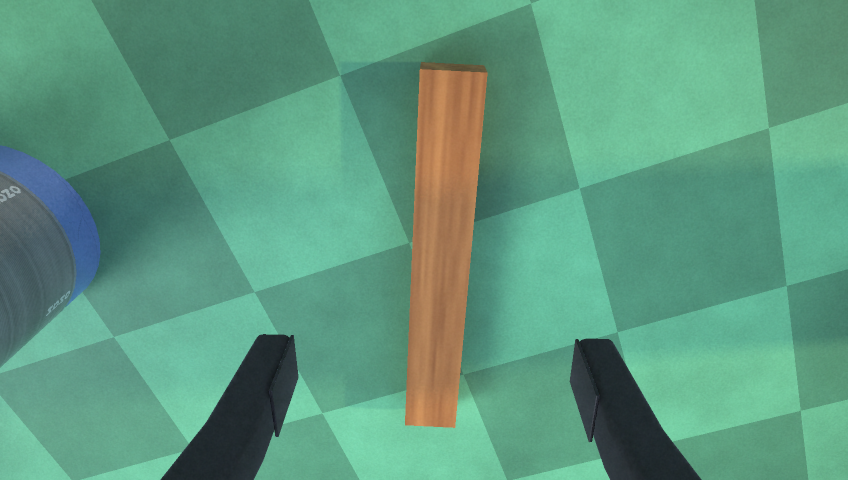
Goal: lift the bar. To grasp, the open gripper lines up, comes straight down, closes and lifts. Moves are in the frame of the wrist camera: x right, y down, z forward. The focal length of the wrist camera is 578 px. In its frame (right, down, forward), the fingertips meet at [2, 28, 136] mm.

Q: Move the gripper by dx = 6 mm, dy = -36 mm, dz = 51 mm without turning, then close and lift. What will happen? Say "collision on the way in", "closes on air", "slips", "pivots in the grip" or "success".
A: success
